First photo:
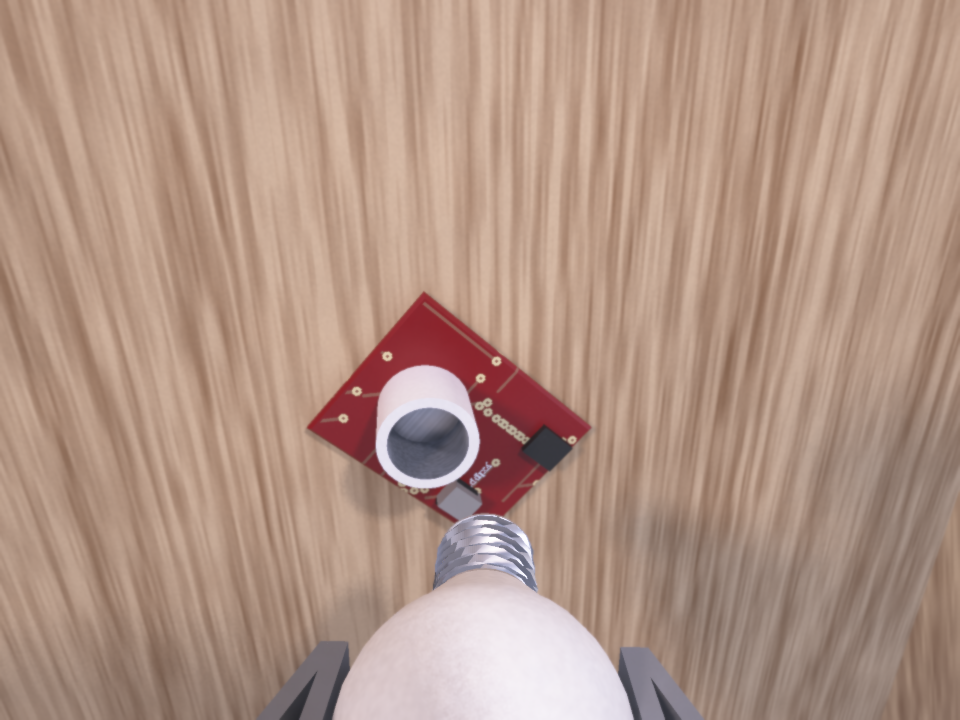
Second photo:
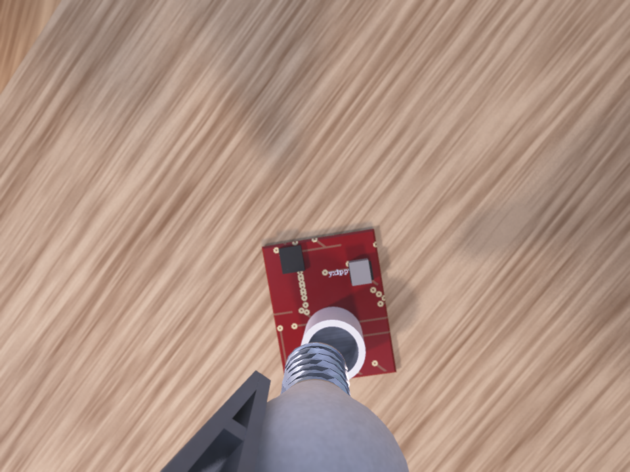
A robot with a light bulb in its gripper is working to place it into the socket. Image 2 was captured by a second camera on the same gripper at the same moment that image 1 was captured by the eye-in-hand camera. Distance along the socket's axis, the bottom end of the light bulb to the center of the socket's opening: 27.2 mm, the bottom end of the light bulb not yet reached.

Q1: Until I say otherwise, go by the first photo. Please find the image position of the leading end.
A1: x=485, y=553
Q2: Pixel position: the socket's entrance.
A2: x=428, y=444
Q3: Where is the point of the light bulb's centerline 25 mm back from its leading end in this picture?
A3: x=483, y=692
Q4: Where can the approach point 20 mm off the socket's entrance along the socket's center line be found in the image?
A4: x=436, y=510
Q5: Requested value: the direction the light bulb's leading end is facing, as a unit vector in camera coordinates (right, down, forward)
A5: [0.02, -0.26, 0.97]
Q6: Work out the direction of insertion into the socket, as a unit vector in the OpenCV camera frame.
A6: [-0.14, -0.38, 0.92]
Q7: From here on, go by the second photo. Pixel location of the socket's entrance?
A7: x=332, y=351
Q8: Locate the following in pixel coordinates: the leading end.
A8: x=316, y=368
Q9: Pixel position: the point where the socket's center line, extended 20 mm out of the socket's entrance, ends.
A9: x=331, y=382
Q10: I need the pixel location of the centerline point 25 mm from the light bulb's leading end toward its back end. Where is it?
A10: x=313, y=460
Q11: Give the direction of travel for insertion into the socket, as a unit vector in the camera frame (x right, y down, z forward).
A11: [0.06, -0.07, 1.00]
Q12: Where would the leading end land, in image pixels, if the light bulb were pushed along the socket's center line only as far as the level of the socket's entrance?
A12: x=321, y=330
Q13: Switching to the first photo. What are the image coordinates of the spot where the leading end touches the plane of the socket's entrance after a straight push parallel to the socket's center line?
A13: x=463, y=455
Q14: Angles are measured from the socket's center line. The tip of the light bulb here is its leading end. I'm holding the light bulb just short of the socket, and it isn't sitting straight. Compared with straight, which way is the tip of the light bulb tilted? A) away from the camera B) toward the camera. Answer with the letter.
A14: A
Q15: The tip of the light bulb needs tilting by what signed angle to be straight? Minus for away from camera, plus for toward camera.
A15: +8°
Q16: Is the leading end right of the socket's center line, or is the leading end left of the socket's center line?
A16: Right
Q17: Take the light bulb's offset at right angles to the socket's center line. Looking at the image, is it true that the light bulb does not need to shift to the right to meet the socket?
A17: Yes
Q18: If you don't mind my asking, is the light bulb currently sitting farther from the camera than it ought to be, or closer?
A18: farther
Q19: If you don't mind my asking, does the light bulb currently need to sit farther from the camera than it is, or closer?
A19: closer
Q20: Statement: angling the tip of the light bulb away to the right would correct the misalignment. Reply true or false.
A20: false
